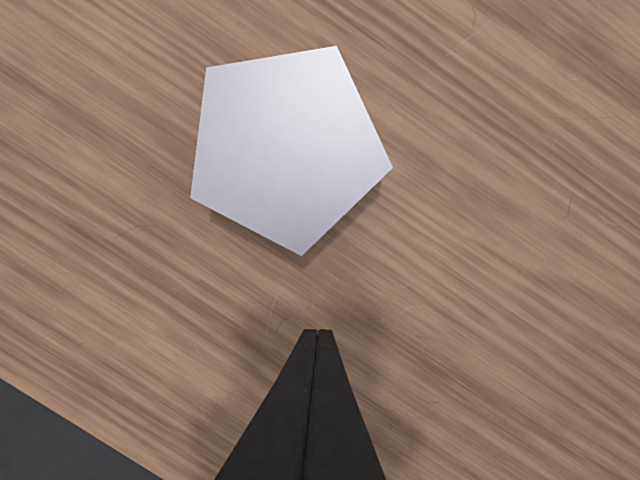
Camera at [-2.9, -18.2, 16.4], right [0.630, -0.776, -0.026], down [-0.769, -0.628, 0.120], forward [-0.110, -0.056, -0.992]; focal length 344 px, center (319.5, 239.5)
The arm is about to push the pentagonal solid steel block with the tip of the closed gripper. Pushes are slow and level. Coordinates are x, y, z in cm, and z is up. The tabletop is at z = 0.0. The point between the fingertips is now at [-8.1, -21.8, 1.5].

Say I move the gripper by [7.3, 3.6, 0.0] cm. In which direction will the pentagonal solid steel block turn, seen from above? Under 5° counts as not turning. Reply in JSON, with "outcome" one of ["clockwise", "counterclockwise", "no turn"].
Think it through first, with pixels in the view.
The push goes from [317, 340] to [360, 159].
In the view, it goes mostly up.
The center of mass is at [289, 153].
The push's line passes right of the center of mass.
Pushing up, right of the center of mass, turns it counterclockwise.
Answer: {"outcome": "counterclockwise"}

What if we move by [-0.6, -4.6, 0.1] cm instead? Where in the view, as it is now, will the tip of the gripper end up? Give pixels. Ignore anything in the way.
[386, 412]

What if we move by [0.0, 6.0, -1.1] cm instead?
[220, 252]
